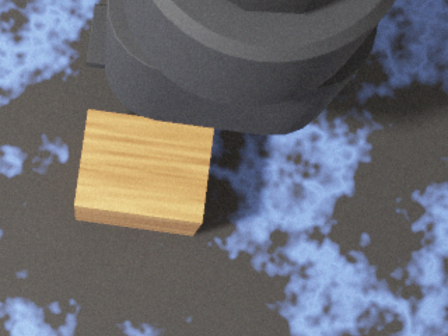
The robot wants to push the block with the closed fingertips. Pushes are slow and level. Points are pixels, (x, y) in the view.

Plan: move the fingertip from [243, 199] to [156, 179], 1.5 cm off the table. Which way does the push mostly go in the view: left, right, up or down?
left

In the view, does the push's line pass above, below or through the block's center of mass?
Through it

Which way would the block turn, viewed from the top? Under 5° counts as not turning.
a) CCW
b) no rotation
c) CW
b
